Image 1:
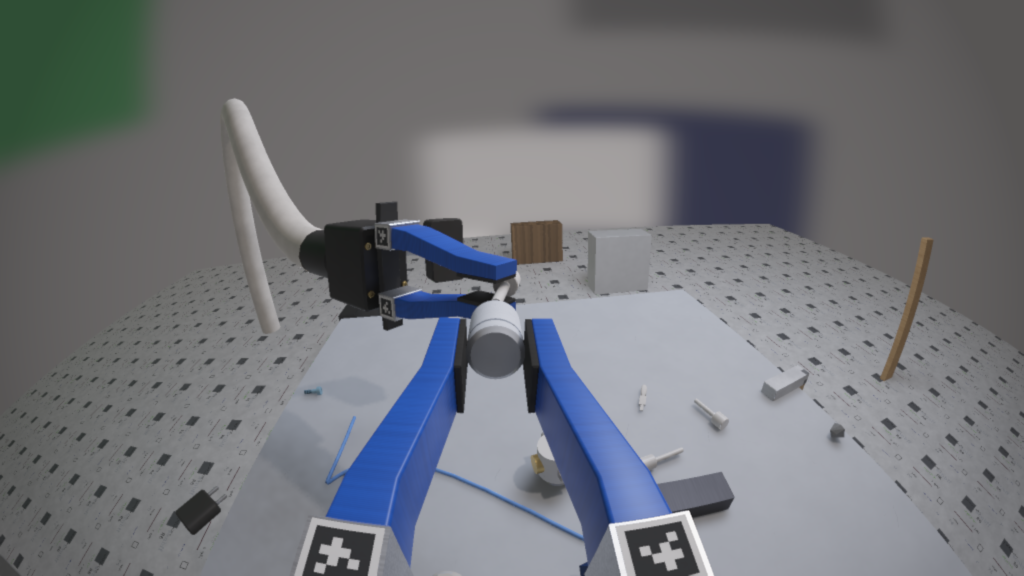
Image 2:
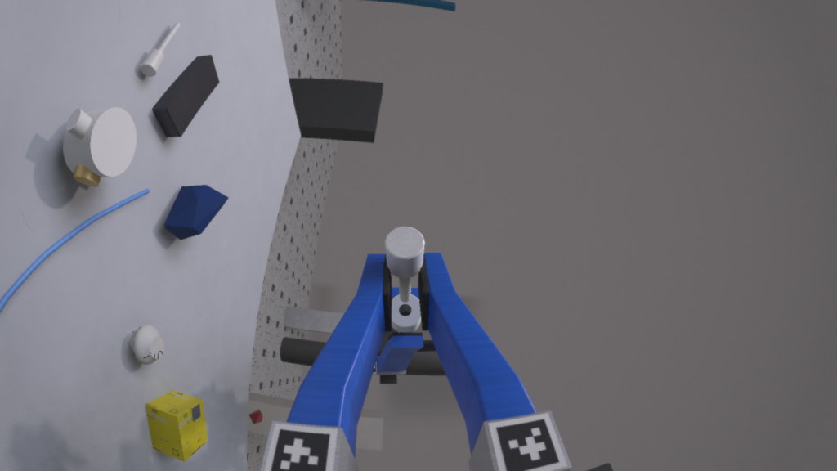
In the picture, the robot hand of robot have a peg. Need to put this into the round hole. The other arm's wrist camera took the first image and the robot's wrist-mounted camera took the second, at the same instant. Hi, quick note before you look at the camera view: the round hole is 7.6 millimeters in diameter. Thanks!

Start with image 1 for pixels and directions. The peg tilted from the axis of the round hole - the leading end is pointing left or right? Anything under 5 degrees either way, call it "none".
Left
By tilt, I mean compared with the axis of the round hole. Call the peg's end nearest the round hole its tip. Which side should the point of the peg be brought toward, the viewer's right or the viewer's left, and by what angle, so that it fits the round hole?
The viewer's right, 9°
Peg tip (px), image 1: [495, 303]
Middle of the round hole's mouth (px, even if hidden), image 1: [495, 323]
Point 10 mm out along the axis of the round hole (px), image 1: [494, 315]
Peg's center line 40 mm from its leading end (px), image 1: [506, 283]
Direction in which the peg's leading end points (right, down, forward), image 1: [-0.11, 0.27, -0.96]
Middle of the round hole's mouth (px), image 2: [405, 310]
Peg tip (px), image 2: [405, 297]
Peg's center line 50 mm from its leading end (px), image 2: [404, 242]
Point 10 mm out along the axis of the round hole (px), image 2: [405, 306]
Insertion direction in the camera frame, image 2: [-0.04, 0.44, 0.90]
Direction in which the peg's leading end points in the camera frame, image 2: [-0.03, 0.58, 0.81]
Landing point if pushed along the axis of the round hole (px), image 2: [405, 309]
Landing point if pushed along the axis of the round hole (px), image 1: [496, 323]
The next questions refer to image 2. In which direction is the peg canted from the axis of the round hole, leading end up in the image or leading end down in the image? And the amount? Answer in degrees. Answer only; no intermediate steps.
Down, 9 degrees
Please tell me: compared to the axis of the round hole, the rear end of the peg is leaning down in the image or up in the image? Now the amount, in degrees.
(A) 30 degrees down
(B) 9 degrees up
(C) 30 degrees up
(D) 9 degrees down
B
